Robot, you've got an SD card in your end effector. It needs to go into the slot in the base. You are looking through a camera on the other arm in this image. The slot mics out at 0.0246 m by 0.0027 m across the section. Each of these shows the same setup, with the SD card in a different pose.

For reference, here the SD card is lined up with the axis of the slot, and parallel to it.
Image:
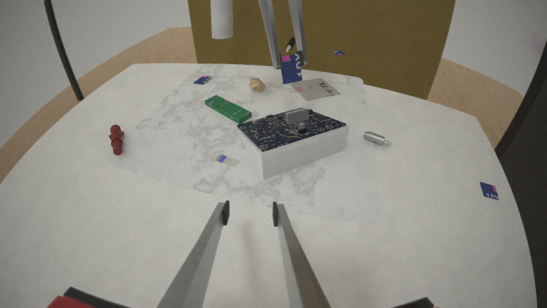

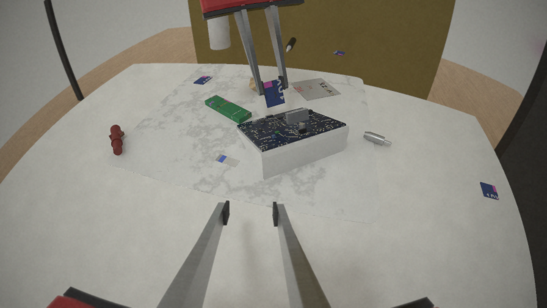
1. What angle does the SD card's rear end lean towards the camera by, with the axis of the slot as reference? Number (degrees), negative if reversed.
1.2
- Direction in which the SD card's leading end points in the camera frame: [0.20, 0.87, 0.44]
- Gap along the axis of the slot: 0.53 cm

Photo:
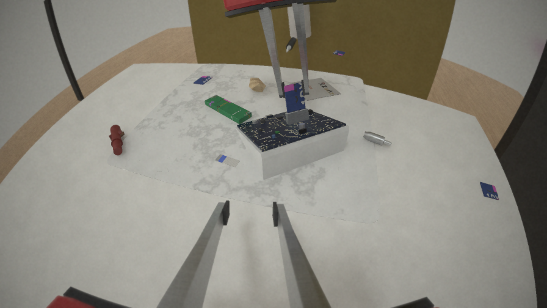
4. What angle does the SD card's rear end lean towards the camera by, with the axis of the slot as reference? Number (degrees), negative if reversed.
0.0
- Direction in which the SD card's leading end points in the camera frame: [0.16, 0.89, 0.43]
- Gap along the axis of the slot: 0.02 cm

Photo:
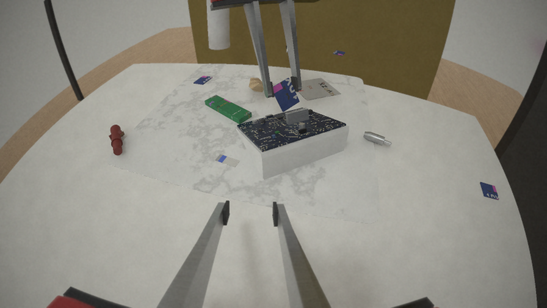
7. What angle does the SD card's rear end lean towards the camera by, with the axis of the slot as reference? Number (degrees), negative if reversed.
9.0
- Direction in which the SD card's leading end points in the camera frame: [0.42, 0.75, 0.51]
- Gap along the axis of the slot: 0.66 cm
